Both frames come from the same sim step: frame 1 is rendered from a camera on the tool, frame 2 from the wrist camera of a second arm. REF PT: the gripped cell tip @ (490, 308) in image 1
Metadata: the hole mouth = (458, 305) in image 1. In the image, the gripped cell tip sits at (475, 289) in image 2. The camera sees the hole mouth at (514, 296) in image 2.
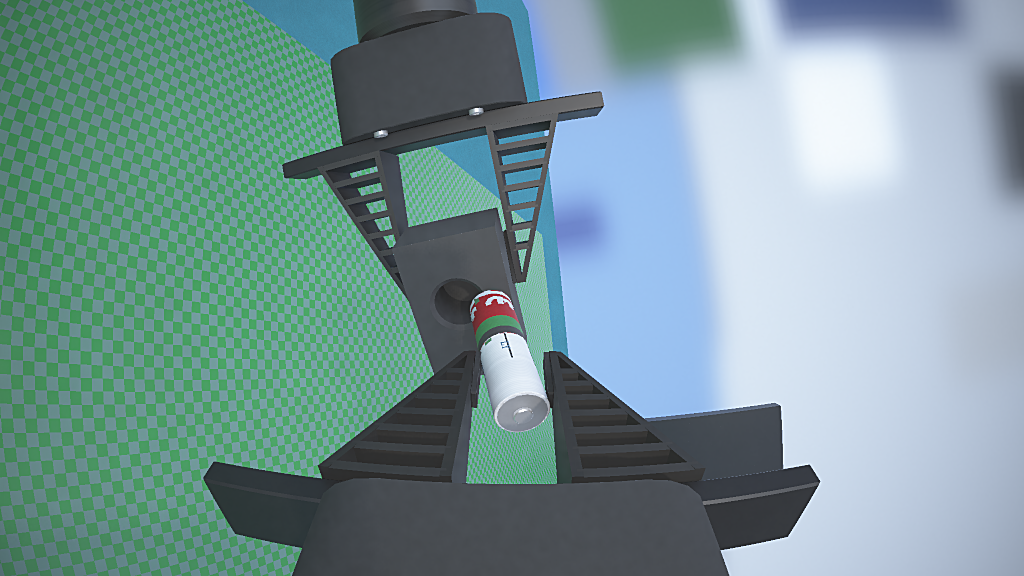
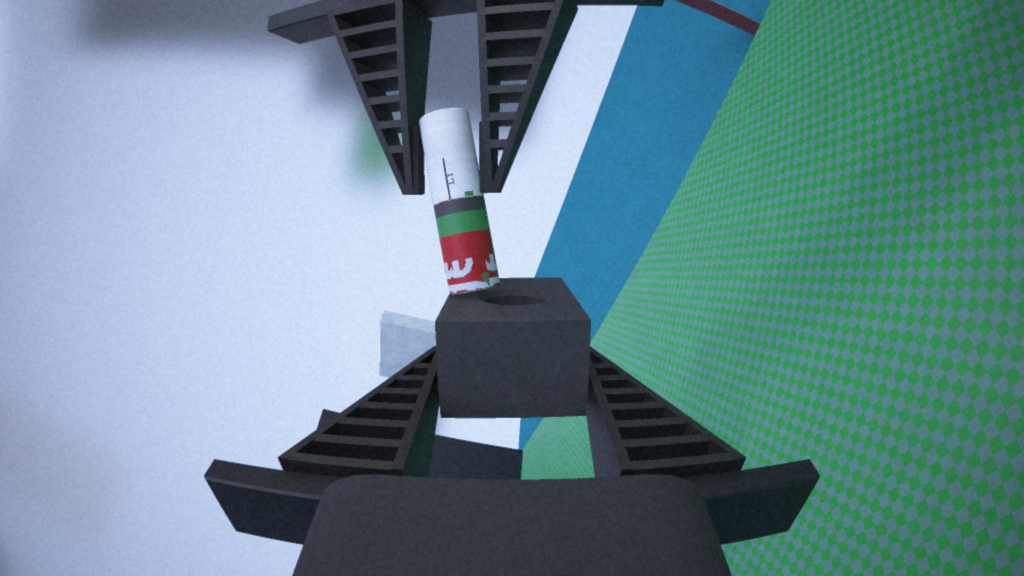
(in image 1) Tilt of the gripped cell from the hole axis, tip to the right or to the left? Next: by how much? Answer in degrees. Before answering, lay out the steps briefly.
Tip at (490, 308)
50 mm back along its center line: (522, 413)
If it were straight, that would be at (481, 401)
The difference has a component of 43.4 px to the right
At about 4.09 px/mm, that's 43.4 / 4.09 = 10.6 mm
Its back end leans asin(10.6 / 50) = 12° that way, so its tip points to the left
Final answer: left, 12°
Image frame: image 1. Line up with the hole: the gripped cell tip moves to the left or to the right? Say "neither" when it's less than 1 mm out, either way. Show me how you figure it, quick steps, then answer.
Tip at (490, 308), hole at (458, 305)
Gap along the axis ≈ 1.6 mm
Pushed straight in, it lands at (491, 306)
Its miss has a component of 32.3 px to the right
Scale that way ≈ 2.96 px/mm
Offset = 32.3 / 2.96 = 10.9 mm
Final answer: left
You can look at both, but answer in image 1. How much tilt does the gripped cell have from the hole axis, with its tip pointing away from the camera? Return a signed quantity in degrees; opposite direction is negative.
-3
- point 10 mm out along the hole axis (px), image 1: (455, 319)
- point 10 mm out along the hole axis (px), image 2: (514, 260)
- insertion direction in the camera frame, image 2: [0.01, 0.98, 0.20]
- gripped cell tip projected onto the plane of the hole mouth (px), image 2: (475, 295)
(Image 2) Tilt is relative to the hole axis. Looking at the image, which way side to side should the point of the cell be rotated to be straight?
Left
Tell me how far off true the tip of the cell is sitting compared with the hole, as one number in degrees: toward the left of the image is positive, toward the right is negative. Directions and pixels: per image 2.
-10°
